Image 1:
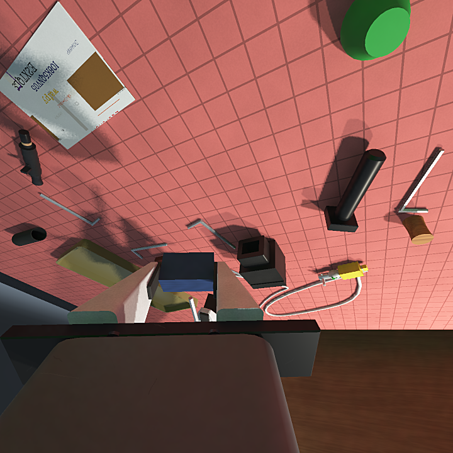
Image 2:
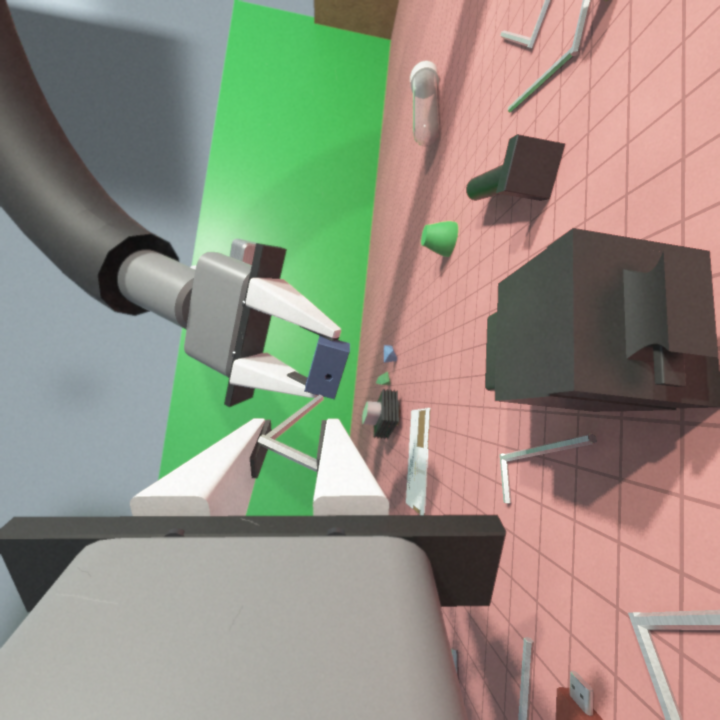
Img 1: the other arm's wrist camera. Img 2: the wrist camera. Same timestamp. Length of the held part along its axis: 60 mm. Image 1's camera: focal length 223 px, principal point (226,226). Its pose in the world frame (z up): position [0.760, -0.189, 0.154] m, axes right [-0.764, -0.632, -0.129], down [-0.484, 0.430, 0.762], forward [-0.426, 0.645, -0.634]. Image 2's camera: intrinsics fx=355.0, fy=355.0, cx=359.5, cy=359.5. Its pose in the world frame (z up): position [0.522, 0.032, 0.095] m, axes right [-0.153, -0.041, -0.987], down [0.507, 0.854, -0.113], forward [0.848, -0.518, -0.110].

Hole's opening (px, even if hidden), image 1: (186,275)
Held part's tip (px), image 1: (190,297)
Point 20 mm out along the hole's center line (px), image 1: (189,289)
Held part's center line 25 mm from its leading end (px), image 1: (196,319)
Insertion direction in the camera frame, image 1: [0.02, -0.66, -0.75]
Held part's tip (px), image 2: (320,398)
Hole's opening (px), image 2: (328,377)
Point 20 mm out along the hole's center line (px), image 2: (326,392)
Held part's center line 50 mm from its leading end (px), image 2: (275,433)
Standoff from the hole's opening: 2.81 cm
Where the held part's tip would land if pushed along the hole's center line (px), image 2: (324,376)
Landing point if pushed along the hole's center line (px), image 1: (186,279)
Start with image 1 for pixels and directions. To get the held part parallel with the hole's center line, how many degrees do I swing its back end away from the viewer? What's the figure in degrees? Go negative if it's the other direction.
18
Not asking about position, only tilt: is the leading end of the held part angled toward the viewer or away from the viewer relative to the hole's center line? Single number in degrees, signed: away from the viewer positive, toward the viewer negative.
18
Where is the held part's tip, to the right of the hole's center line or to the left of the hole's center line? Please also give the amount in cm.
Left, 0.07 cm
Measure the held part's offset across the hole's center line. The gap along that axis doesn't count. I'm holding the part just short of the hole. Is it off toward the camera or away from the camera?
It's off toward the camera.
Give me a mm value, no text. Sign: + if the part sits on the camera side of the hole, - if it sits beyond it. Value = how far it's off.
2.7
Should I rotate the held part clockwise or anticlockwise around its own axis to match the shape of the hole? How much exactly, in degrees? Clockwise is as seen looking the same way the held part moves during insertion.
Hard to tell from this view: probably between 4 deg clockwise and 35 deg anticlockwise. I'd look again from closer, or from another side.
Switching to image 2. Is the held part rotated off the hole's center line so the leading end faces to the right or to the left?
Right
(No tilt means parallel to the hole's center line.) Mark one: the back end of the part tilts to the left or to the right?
left
